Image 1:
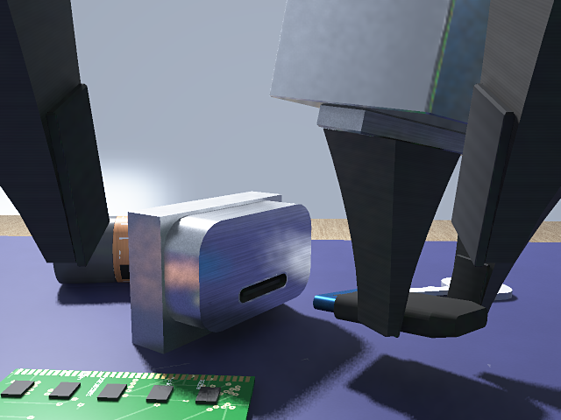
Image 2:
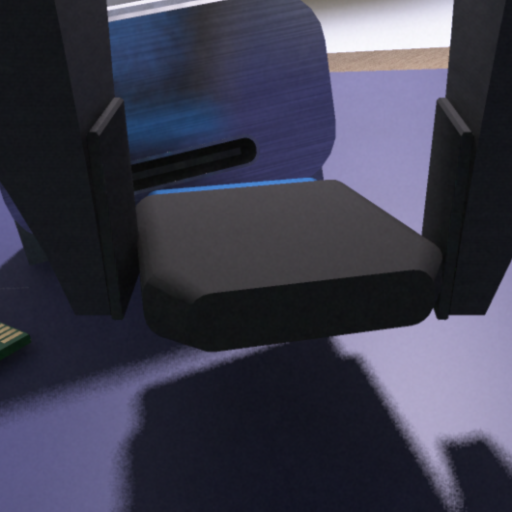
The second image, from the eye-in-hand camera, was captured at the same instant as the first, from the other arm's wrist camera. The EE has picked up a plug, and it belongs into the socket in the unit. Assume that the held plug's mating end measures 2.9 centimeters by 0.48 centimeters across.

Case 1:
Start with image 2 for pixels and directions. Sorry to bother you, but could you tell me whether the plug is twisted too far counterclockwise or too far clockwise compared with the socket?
Clockwise
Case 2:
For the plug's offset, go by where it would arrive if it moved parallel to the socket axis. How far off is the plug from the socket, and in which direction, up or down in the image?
1 mm up
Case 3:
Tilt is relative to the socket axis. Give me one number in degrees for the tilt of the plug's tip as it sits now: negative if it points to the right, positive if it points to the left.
-5°
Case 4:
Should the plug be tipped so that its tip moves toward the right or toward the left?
Its tip should move toward the left.
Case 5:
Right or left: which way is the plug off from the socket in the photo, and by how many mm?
Right, 2 mm
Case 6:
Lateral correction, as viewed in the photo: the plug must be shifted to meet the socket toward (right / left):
Left
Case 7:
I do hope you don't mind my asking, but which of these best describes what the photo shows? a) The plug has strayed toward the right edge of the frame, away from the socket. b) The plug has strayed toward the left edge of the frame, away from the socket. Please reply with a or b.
a
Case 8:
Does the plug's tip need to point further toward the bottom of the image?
No
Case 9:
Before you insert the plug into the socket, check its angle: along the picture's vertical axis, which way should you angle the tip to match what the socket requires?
Up
